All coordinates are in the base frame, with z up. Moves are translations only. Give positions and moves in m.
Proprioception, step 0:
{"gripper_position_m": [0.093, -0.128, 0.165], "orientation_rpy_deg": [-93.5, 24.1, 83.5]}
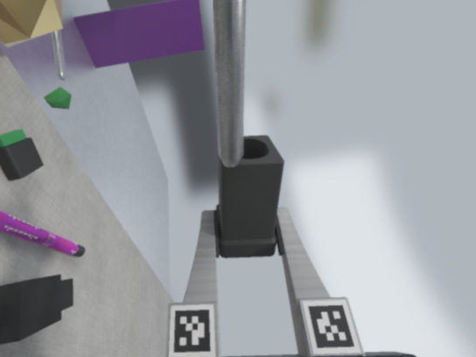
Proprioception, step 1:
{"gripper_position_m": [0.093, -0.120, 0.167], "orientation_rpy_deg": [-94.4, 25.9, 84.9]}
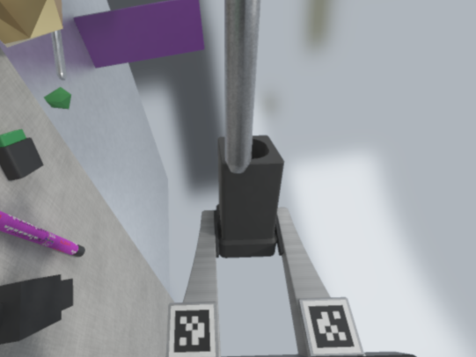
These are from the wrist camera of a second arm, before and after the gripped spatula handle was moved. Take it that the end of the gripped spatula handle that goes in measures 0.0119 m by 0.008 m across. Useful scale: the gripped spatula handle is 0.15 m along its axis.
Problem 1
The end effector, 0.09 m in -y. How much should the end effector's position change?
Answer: [0.000, -0.090, 0.000]

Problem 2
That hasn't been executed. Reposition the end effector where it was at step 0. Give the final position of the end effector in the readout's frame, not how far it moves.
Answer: [0.093, -0.128, 0.165]
